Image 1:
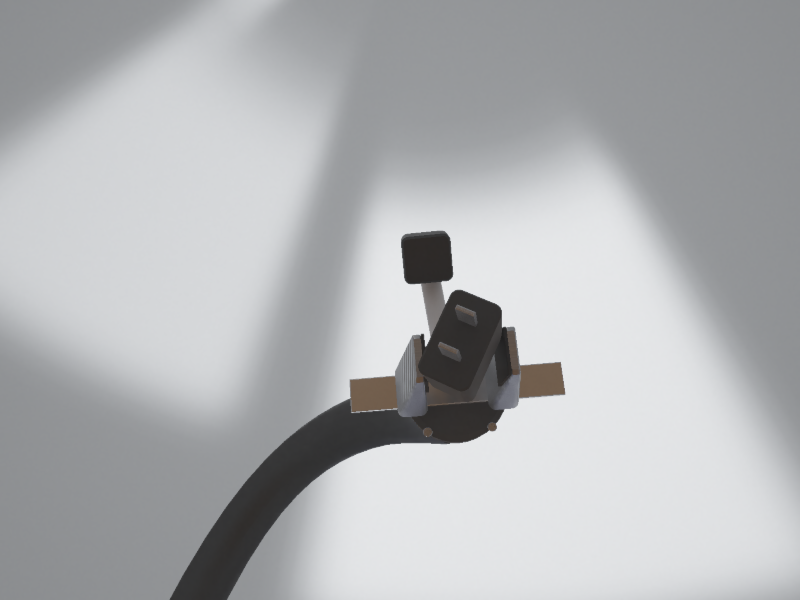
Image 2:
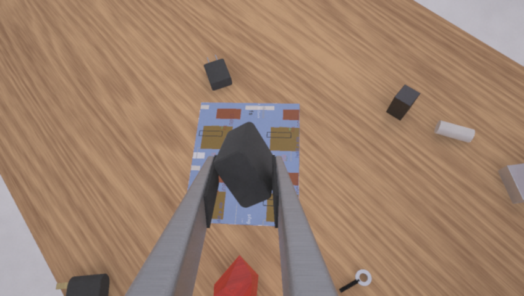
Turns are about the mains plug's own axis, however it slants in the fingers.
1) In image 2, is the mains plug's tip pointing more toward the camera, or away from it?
away

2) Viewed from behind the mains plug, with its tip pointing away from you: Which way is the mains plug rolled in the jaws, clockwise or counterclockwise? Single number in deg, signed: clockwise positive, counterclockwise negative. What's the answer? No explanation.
-30

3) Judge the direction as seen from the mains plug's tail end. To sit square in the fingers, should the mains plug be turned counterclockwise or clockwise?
clockwise
